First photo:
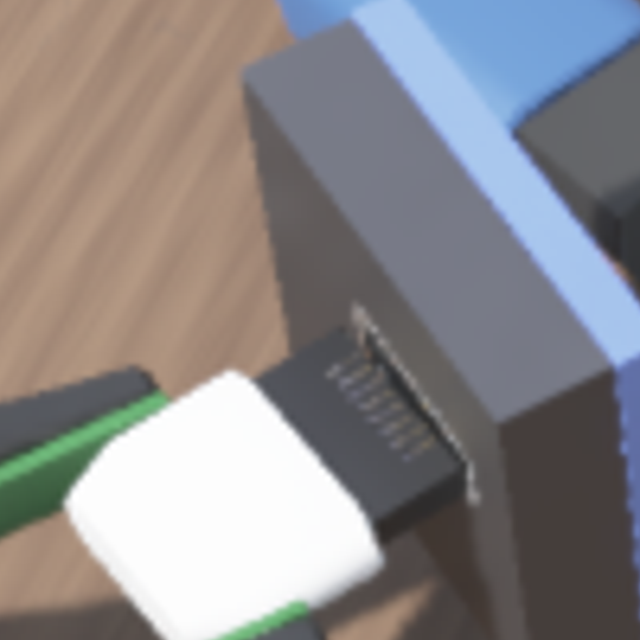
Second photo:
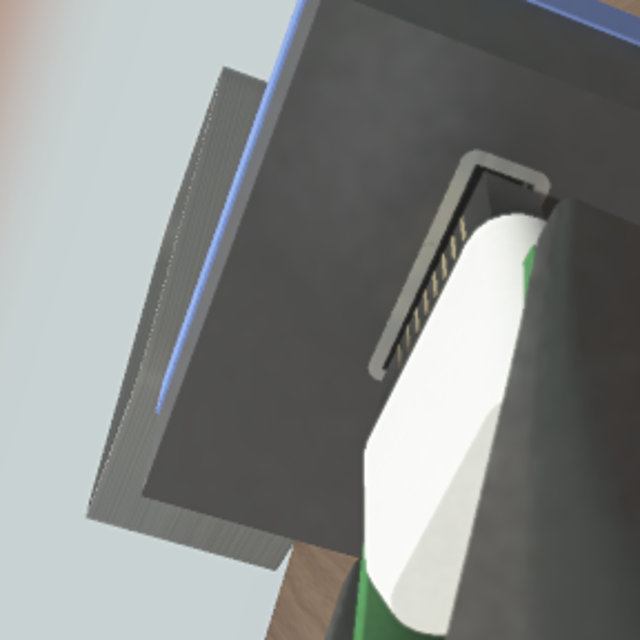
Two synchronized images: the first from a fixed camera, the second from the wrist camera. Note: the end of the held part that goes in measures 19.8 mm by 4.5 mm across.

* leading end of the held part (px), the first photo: (404, 408)
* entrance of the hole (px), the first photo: (415, 402)
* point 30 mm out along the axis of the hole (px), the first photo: (119, 549)
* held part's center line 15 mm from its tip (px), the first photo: (265, 493)
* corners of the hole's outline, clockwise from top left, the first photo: (360, 313), (466, 460), (471, 493), (365, 346)
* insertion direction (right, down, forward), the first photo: [0.84, -0.42, 0.34]
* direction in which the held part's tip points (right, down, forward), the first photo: [0.79, -0.48, 0.38]
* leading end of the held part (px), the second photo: (456, 290)
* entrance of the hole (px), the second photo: (455, 280)
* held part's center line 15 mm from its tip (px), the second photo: (468, 393)
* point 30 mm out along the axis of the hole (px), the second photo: (457, 540)
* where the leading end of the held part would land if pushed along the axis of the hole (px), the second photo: (456, 282)
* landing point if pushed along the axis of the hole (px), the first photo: (414, 403)

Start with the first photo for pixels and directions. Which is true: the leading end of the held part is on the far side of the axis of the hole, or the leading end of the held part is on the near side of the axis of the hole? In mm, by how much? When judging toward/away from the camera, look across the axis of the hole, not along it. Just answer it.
far side, 0.1 mm

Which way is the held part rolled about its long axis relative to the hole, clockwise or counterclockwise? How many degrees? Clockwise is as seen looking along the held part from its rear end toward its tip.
clockwise, 3°

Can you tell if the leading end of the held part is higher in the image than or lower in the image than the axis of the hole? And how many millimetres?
0.0 mm

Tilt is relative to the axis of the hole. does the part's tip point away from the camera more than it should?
yes

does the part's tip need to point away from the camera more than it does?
no

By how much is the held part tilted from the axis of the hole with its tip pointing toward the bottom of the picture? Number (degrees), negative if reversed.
-5

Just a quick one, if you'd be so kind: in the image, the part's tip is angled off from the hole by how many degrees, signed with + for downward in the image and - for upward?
-5°
